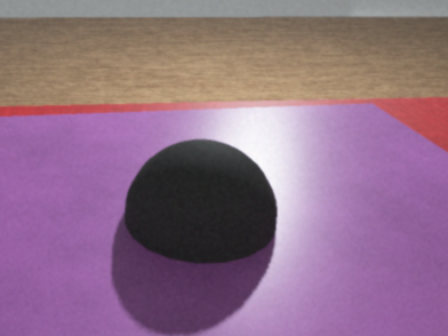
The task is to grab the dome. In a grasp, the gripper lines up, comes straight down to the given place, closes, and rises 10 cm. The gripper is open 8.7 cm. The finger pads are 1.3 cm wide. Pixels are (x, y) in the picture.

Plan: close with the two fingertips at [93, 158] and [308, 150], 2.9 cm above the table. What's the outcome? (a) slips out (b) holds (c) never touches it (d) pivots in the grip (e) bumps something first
a
